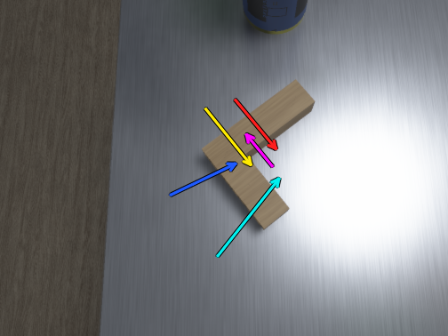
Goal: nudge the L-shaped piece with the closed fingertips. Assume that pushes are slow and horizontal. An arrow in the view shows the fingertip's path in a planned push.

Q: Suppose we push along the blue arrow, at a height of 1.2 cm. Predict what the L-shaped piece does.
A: It slides along with almost no turn.
